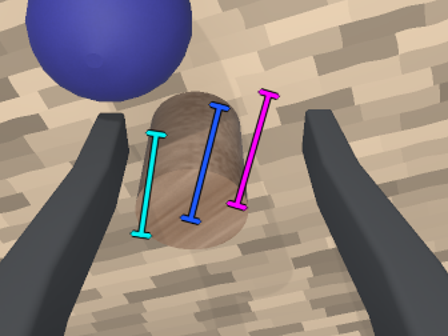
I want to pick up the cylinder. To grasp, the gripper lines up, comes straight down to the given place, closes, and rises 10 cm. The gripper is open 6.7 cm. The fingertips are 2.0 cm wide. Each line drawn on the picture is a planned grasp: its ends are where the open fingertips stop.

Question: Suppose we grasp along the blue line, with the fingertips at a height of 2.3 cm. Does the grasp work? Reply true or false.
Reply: true
